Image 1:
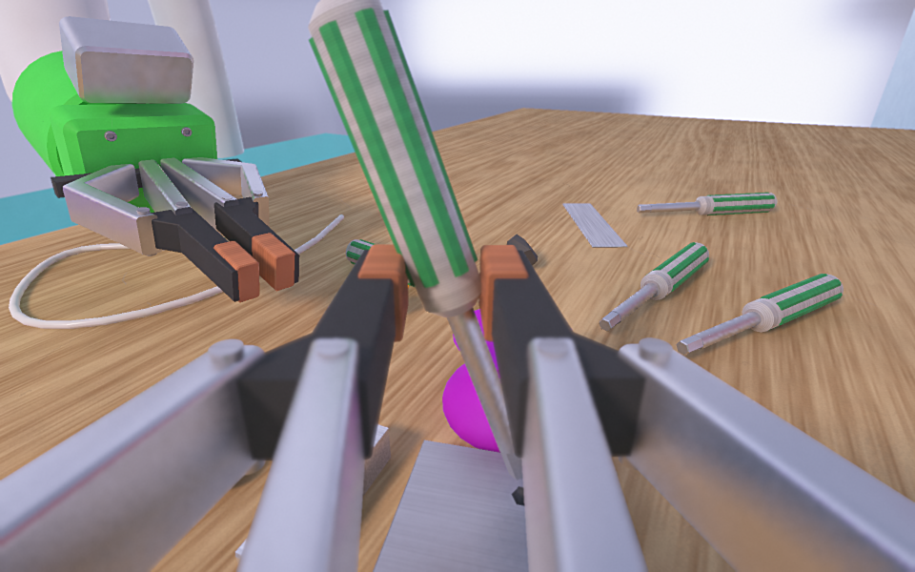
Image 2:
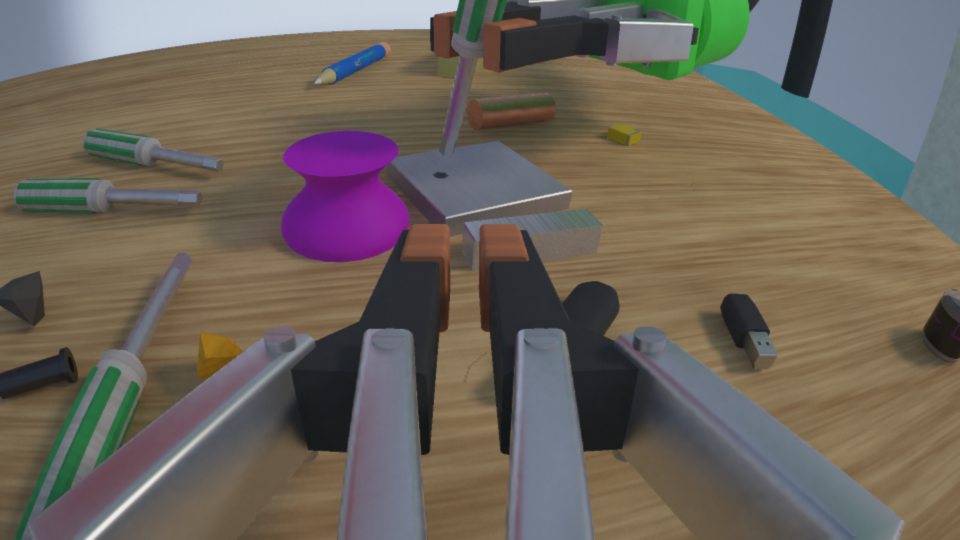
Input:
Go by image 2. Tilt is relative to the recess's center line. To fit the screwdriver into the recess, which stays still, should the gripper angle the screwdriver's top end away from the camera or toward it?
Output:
Angle the top end 20 degrees away from the camera.
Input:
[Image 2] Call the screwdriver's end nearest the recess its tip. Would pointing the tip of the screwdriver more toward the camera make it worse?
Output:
No
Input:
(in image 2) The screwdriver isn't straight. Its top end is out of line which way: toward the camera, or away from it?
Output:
toward
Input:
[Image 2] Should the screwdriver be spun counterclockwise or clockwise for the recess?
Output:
Clockwise
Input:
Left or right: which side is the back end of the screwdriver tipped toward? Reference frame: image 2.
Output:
Right
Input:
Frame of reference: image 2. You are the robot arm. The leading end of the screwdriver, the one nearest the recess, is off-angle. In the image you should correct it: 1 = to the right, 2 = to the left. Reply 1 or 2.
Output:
1
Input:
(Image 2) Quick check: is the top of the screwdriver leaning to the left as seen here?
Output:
No.
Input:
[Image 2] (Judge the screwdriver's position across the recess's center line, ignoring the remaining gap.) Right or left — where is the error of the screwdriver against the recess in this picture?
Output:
Right
